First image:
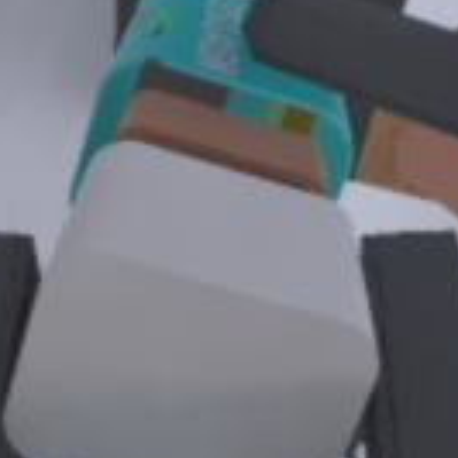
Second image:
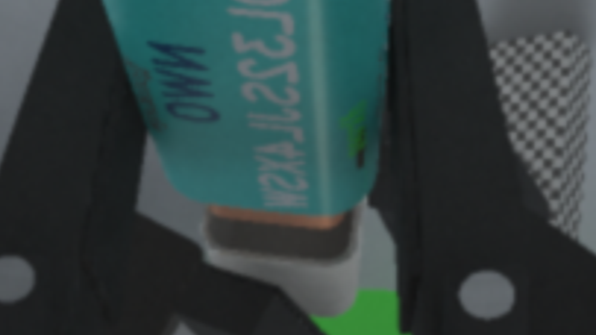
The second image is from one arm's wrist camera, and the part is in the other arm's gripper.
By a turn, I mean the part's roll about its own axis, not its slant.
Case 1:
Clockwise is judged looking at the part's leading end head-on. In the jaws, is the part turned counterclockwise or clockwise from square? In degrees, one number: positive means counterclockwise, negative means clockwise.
18
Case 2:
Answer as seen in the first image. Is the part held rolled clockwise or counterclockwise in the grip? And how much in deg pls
Clockwise, 18°
